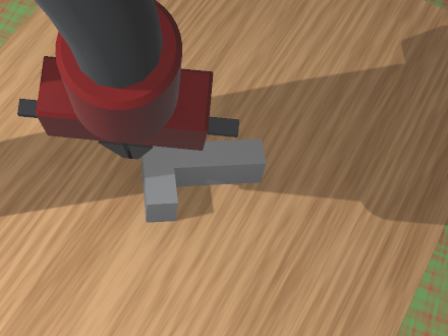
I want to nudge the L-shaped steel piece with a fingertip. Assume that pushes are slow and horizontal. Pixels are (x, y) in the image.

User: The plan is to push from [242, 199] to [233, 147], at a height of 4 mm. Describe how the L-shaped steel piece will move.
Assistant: It slides, and turns counterclockwise by about 35° (seen from above).
